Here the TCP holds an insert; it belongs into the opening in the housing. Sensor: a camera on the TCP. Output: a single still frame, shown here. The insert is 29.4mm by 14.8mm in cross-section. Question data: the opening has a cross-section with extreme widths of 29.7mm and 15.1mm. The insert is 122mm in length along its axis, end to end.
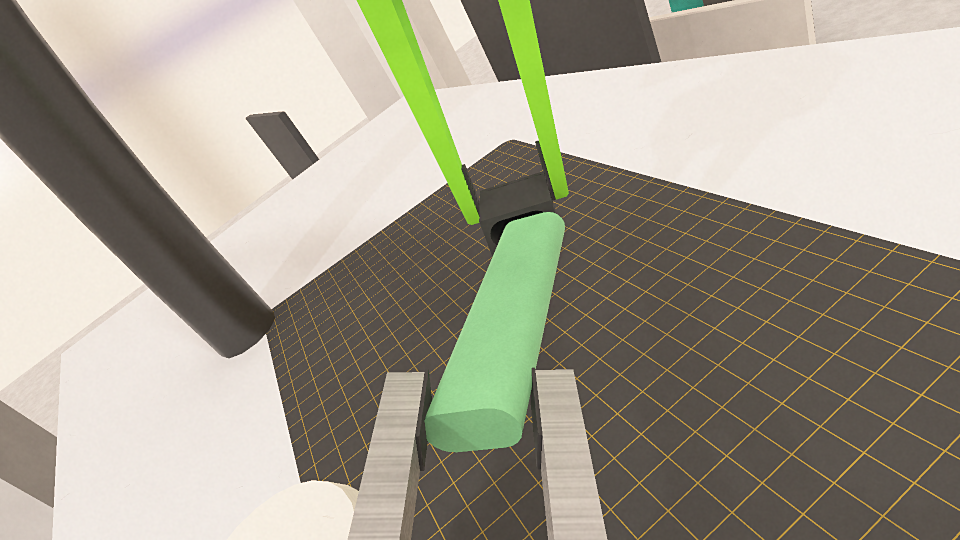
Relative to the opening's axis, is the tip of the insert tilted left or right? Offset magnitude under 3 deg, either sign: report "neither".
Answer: right

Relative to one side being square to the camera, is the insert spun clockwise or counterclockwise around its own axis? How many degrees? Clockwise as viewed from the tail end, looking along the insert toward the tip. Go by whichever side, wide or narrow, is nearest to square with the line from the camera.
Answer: counterclockwise, 34.9 deg

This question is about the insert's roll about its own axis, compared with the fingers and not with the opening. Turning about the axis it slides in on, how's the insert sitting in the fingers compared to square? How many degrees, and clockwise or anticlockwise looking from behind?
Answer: 20.4 degrees anticlockwise

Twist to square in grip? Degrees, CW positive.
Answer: +20.4°

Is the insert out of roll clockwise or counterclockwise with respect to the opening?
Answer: counterclockwise

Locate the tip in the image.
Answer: [533, 230]

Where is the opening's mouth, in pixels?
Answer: [520, 229]

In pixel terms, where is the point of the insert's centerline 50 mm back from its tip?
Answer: [515, 289]

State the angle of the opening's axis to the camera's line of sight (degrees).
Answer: 27.2 deg

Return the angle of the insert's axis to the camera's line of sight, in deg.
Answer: 28.0 deg

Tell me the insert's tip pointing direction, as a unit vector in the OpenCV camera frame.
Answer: [0.22, -0.51, 0.83]

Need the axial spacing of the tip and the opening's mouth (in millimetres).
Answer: 4.1 mm

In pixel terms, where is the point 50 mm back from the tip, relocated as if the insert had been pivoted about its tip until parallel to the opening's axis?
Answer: [543, 290]

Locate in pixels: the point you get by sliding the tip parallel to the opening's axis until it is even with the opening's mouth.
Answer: [533, 226]
